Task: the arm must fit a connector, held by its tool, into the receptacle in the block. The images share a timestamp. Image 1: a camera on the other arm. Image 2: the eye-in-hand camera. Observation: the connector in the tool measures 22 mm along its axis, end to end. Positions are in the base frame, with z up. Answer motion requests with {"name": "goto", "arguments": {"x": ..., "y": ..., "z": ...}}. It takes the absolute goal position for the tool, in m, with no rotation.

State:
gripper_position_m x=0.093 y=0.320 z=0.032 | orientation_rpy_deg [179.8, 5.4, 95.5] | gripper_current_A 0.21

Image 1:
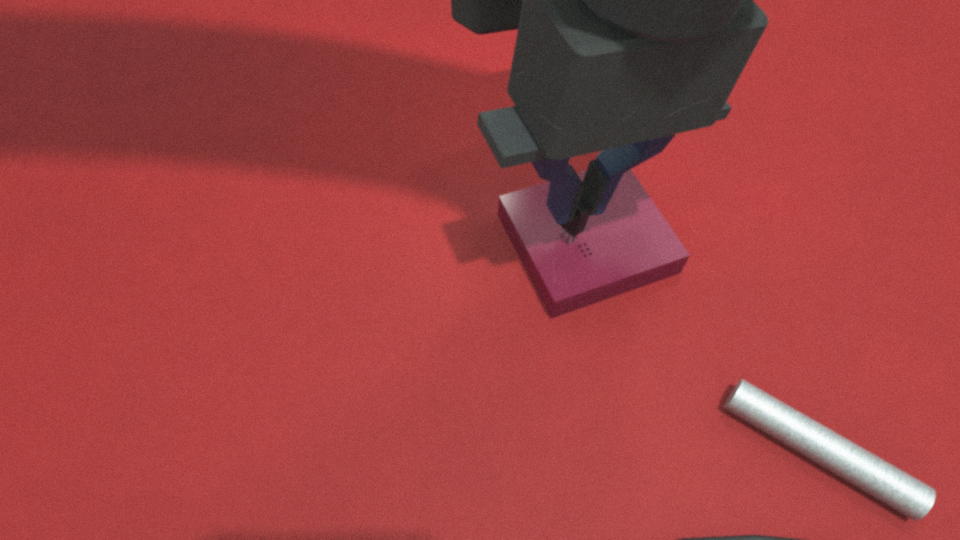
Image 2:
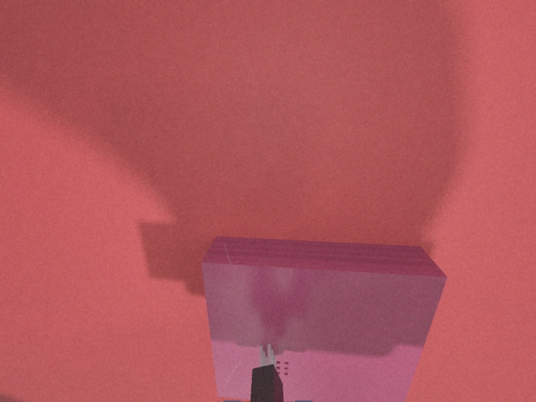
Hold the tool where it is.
{"name": "goto", "arguments": {"x": 0.093, "y": 0.320, "z": 0.032}}
